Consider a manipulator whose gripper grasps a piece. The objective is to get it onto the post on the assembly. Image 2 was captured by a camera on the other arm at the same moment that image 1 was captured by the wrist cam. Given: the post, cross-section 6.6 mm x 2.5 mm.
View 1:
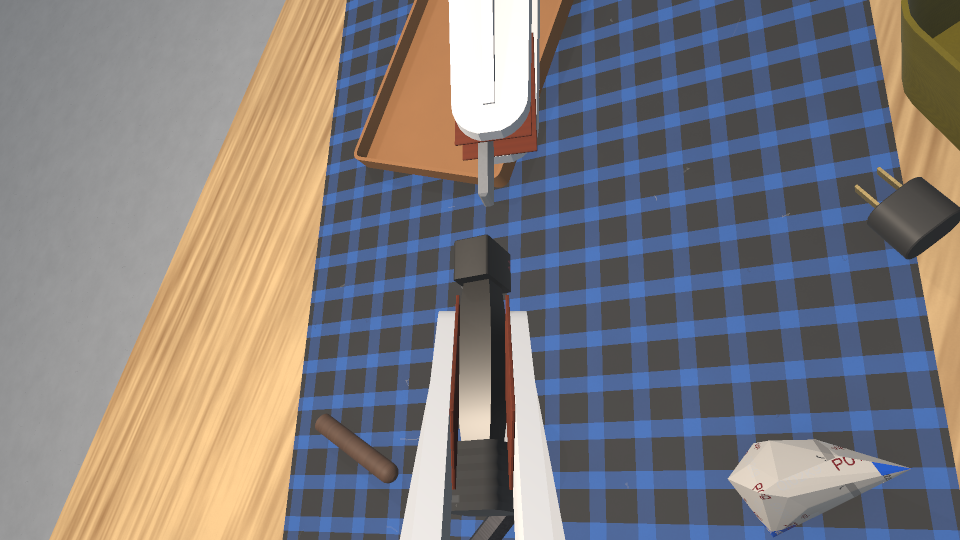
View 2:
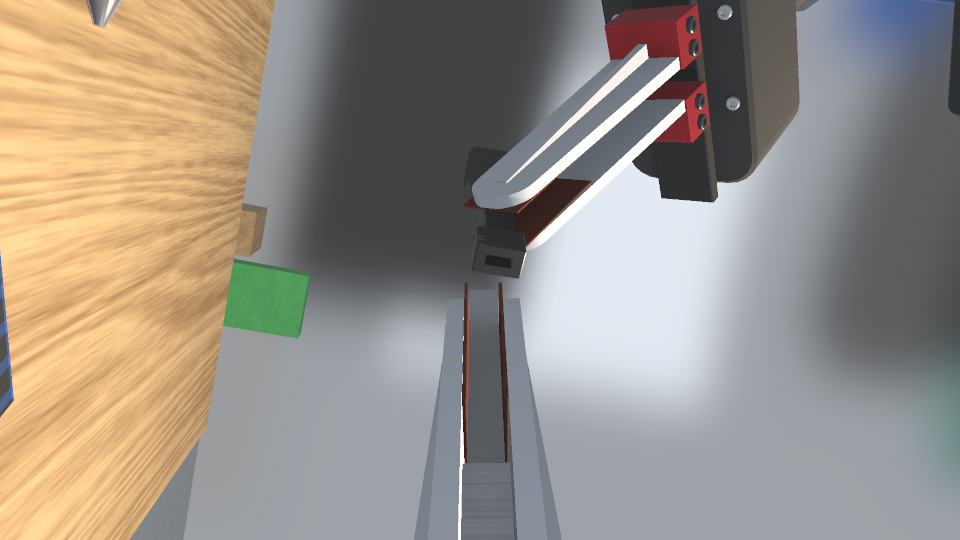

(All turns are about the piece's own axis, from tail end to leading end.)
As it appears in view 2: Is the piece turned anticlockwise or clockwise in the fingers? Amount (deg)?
26° clockwise

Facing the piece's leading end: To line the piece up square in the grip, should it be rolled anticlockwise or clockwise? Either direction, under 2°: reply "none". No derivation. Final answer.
Anticlockwise

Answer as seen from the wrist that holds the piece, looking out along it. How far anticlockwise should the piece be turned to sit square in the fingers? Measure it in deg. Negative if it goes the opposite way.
-26

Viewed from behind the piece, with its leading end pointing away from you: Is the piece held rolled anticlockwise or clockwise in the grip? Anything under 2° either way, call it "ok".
Anticlockwise
